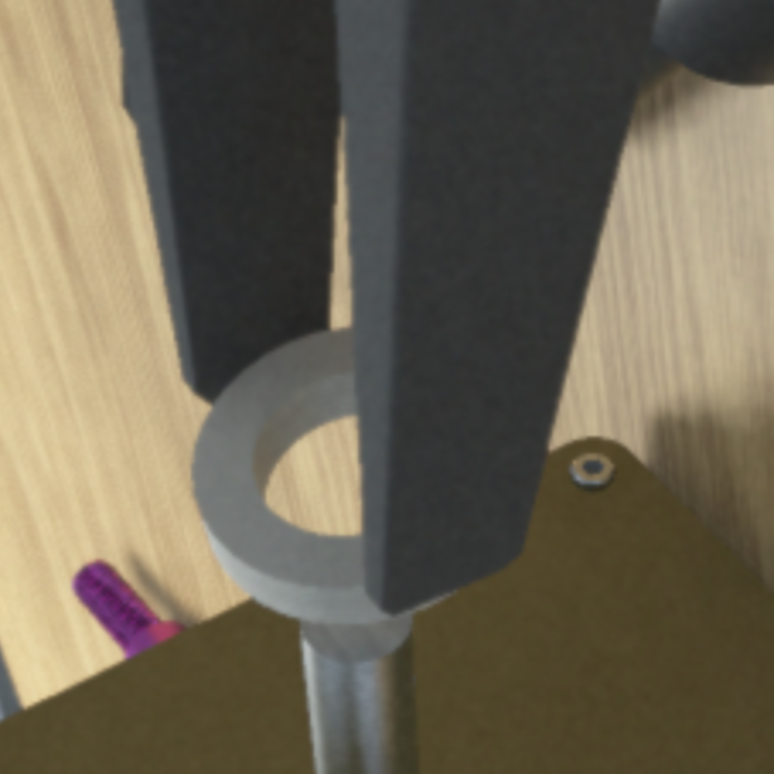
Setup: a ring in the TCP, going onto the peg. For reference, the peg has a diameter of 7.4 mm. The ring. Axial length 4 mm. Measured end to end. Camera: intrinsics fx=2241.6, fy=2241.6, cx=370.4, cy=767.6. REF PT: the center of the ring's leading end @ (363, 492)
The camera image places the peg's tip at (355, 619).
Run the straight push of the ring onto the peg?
No. Swing the ring's back end 6 deg to the right and 6 deg further from the camera, pivoting on its leading end. Then push it straight on.
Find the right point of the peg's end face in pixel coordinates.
(412, 615)
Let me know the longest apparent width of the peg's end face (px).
112
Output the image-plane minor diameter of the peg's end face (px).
85
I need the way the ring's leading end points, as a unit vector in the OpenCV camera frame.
[0.15, 0.50, 0.85]
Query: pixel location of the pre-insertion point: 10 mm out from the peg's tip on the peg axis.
(347, 514)
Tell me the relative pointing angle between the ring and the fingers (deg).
14
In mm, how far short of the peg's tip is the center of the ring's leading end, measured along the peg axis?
11 mm
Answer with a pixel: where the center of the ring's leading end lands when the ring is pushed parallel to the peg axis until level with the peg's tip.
(371, 608)
